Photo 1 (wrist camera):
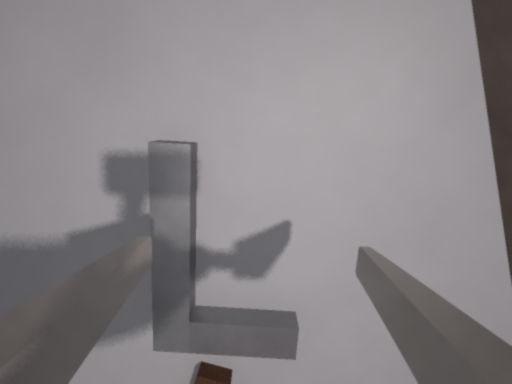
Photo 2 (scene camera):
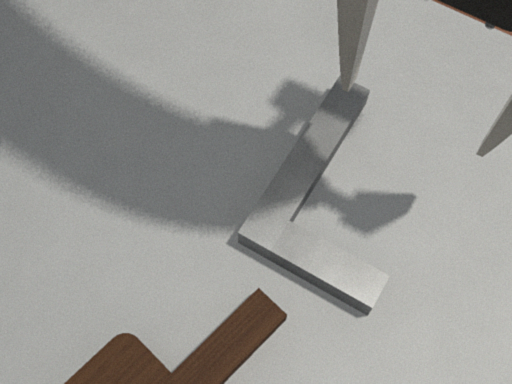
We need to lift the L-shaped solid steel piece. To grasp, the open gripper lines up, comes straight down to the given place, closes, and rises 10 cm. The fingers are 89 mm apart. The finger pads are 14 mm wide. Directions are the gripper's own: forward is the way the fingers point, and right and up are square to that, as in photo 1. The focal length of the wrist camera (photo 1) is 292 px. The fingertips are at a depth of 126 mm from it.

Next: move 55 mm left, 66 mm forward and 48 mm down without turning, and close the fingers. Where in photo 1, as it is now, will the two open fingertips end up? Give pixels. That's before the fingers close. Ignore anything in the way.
[109, 270] and [238, 276]

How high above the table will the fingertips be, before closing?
12 mm

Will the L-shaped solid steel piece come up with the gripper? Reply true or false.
true
